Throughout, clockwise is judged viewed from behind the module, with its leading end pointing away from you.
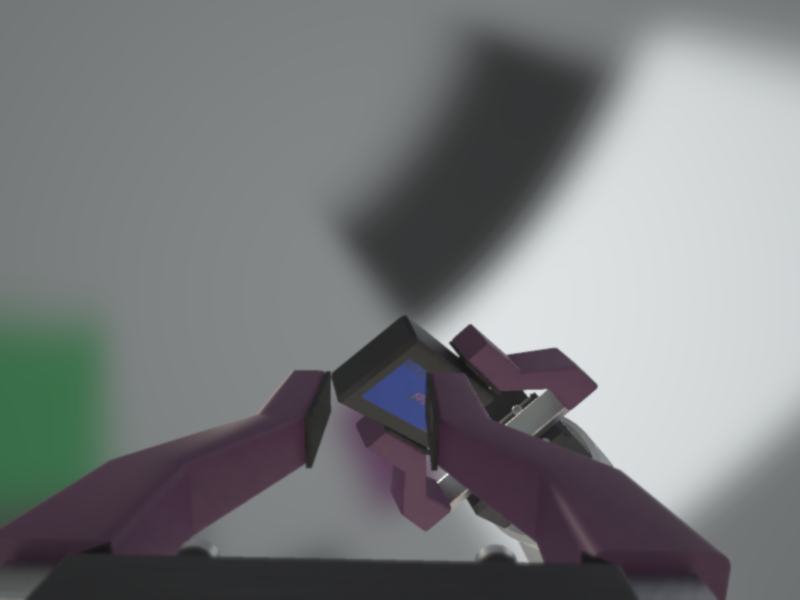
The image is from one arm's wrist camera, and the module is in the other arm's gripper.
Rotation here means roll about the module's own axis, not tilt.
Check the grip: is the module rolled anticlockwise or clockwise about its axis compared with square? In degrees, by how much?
anticlockwise, 7.3°
